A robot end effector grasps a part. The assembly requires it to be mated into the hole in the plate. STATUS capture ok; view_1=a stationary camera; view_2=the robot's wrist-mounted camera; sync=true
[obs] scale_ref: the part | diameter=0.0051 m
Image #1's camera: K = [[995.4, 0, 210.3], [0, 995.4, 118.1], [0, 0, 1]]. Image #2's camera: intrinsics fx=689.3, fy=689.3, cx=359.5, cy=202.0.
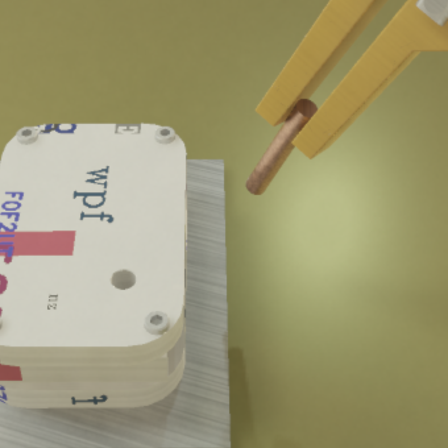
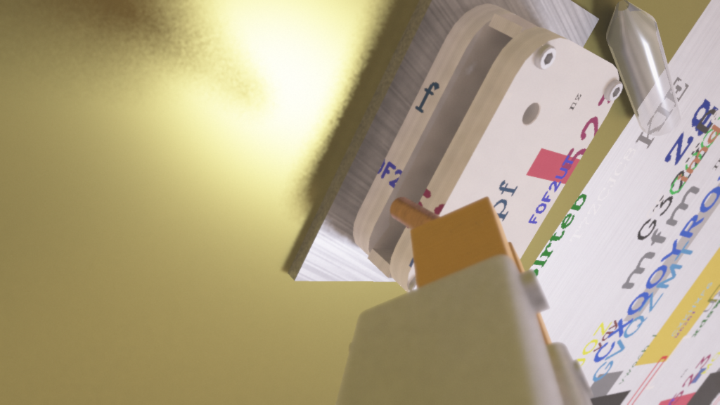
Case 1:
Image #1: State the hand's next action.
Swing the part's rear end 18° left and 13° away from the camera, pivoting on its tip. Shift the part 30.7 mm left and 26.7 mm toward the camera. Then guide it straight in.
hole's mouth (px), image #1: (123, 279)
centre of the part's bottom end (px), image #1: (255, 186)
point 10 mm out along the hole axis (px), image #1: (121, 248)
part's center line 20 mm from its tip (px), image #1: (286, 139)
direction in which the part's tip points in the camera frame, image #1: [-0.31, 0.58, 0.76]
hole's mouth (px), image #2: (531, 113)
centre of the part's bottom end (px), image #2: (400, 208)
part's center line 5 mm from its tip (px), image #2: (412, 215)
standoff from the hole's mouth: 2.1 mm
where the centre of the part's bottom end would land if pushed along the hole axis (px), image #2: (394, 203)
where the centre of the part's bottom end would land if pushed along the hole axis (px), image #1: (255, 192)
